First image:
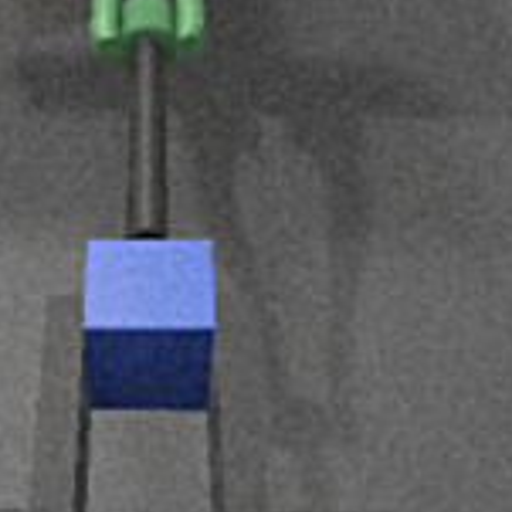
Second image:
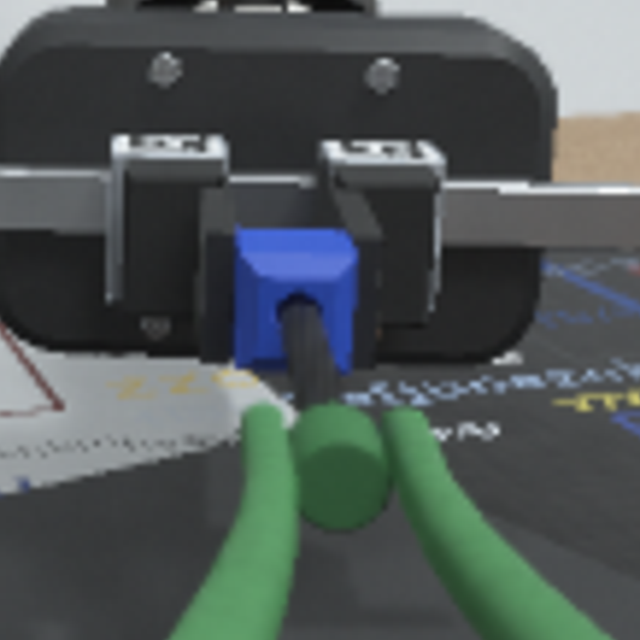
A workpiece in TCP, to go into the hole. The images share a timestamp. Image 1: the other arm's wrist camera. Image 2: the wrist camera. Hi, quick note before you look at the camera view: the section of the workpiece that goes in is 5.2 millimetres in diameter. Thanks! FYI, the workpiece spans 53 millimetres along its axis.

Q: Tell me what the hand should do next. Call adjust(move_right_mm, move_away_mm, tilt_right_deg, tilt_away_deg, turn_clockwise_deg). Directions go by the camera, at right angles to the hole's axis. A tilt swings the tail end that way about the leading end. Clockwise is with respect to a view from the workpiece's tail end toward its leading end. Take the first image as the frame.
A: adjust(0.0, 0.1, 0, 0, 0)
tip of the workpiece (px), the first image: (147, 244)
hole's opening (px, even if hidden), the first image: (147, 268)
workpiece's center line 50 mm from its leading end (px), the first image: (147, 28)
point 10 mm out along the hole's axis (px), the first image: (147, 214)
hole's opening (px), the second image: (298, 315)
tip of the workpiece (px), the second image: (300, 324)
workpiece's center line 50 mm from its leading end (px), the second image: (337, 473)
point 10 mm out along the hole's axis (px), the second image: (304, 338)
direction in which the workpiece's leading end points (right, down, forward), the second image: [0.07, -0.27, 0.96]
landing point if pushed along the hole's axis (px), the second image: (298, 314)
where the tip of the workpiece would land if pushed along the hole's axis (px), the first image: (147, 268)
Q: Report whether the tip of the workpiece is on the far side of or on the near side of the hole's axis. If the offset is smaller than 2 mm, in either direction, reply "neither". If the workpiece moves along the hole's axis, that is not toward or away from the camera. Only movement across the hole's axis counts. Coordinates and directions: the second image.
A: neither
